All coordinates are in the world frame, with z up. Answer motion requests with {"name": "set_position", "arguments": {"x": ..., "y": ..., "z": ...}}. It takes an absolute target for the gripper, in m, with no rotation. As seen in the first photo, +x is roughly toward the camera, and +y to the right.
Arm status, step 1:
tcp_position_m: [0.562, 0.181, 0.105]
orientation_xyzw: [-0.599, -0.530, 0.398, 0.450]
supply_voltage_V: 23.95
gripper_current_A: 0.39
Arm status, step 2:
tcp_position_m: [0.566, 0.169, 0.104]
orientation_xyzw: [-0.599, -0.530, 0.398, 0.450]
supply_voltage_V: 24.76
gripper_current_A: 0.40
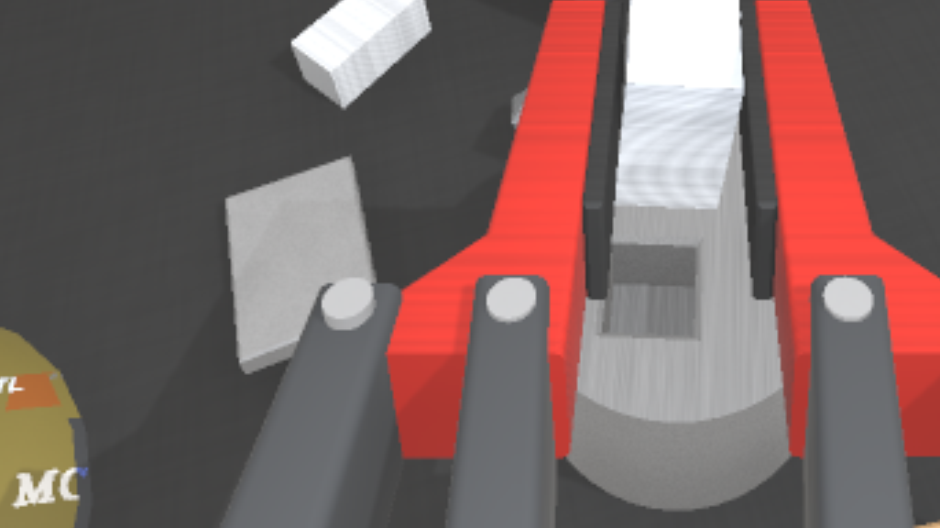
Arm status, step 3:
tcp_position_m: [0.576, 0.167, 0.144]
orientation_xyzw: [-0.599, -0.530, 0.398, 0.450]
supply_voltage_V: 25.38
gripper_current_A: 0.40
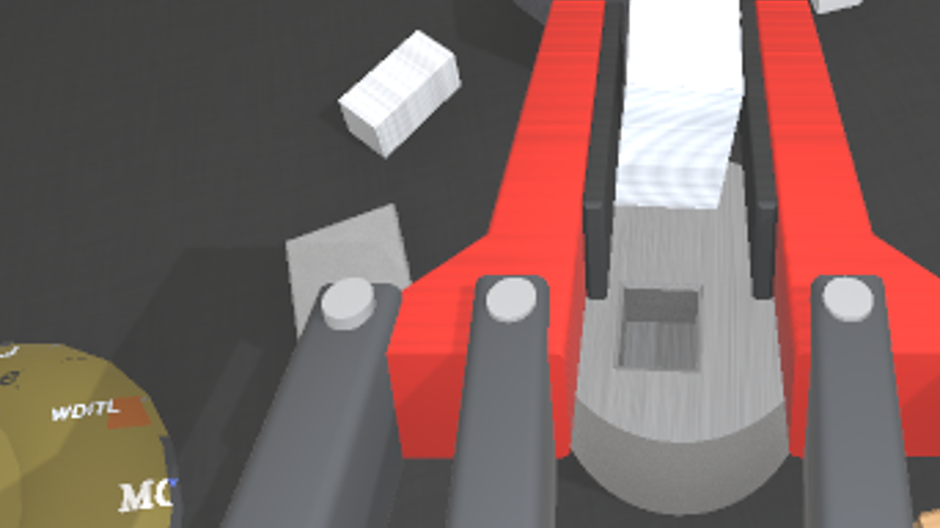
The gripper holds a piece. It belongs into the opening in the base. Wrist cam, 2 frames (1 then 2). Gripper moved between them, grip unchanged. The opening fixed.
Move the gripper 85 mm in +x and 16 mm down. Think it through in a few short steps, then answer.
Now at [0.576, 0.167, 0.144]
Move by [0.085, 0.000, -0.016]
x: 0.576 + 0.085 = 0.661
y: 0.167 + 0.000 = 0.167
z: 0.144 - 0.016 = 0.128
Final answer: {"name": "set_position", "arguments": {"x": 0.661, "y": 0.167, "z": 0.128}}

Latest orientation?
[-0.599, -0.530, 0.398, 0.450]
